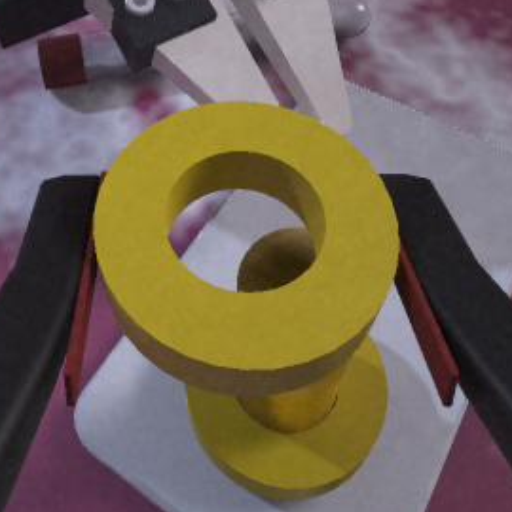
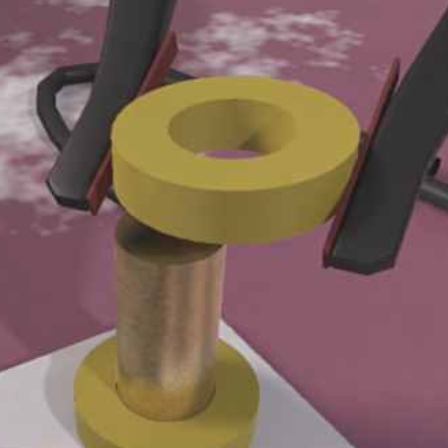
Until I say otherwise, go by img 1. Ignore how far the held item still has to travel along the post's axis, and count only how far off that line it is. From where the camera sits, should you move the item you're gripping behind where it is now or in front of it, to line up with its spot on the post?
Behind

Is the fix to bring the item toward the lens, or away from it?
Away from the lens, 2.6 mm.

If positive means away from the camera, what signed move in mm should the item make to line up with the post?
+2.6 mm

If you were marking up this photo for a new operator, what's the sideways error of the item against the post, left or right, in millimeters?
Left, 8.3 mm

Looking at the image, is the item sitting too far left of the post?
Yes

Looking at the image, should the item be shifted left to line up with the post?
No

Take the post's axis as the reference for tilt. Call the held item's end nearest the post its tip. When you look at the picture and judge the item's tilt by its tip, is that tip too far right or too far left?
The tip is too far left.
